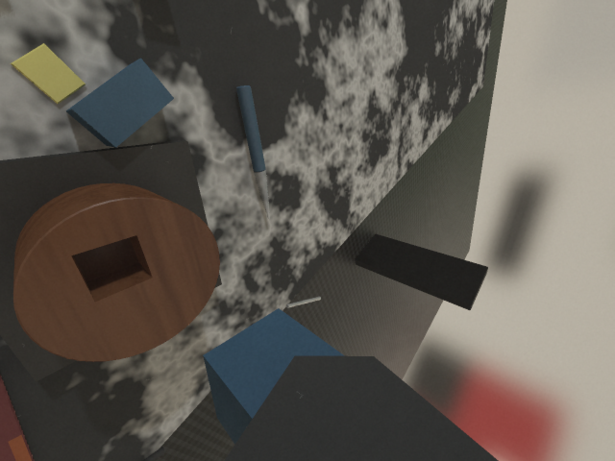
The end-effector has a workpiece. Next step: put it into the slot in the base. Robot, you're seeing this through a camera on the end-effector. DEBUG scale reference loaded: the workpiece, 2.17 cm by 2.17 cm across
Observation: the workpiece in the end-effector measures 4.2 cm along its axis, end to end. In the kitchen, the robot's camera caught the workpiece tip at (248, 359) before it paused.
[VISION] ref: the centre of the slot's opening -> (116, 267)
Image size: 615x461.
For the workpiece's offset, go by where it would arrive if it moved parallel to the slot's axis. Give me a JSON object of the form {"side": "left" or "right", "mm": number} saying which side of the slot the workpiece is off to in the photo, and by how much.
{"side": "right", "mm": 12.8}

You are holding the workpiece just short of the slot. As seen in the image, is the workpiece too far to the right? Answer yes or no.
Yes

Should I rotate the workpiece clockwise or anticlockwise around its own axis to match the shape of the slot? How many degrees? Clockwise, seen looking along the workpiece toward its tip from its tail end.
Anticlockwise, 3.3 degrees

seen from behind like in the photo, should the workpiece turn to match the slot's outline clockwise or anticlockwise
anticlockwise

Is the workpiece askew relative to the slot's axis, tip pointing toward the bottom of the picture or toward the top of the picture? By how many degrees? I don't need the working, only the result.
Up, 0.7 degrees

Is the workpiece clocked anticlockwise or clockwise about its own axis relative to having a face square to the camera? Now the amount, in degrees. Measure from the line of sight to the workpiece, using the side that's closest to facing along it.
Clockwise, 22.5 degrees
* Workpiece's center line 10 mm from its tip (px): (271, 384)
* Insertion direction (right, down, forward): [-0.72, -0.25, 0.64]
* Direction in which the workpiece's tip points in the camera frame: [-0.72, -0.27, 0.65]
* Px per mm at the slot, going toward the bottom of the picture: 2.1
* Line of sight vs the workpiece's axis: 53.8 degrees
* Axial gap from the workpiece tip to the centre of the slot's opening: 80.8 mm
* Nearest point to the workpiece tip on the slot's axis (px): (201, 389)
